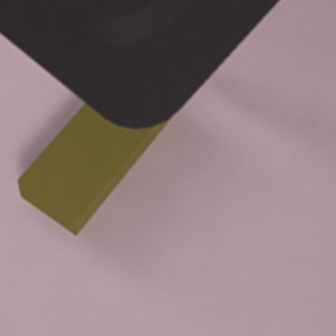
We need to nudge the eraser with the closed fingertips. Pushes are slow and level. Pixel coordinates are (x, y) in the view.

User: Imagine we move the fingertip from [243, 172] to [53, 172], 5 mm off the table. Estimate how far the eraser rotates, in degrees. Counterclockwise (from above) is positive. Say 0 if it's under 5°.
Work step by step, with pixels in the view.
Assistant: In the view, it goes mostly left.
The center of mass is at [101, 144].
The push's line passes below the center of mass.
Pushing left, below the center of mass, turns it clockwise.
Answer: -25
